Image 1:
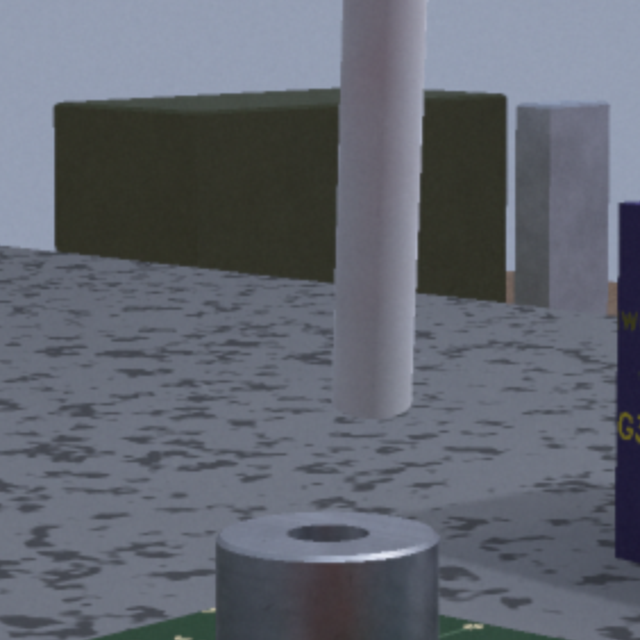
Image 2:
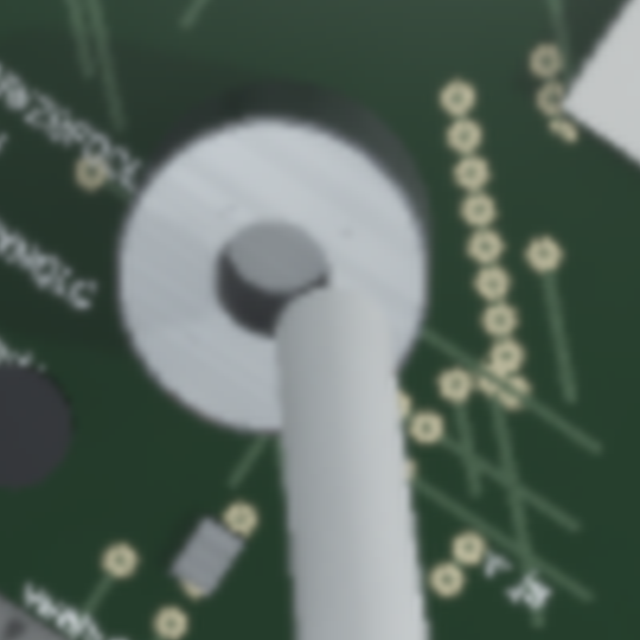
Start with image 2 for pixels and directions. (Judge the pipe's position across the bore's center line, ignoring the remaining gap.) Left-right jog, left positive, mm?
3.8 mm
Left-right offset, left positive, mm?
-3.8 mm
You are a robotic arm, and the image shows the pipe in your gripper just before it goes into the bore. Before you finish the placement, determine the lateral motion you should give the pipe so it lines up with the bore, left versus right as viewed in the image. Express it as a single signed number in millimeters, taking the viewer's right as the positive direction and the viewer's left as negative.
-3.8 mm
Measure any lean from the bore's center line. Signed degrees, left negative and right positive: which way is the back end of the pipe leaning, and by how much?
+4°
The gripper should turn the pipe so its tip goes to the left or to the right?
So the tip goes to the right.
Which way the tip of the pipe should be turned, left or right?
It should be turned to the right.
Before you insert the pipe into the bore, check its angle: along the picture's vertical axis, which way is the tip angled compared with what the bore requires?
Up
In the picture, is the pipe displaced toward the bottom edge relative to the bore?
Yes
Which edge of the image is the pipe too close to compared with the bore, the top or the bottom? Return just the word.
bottom
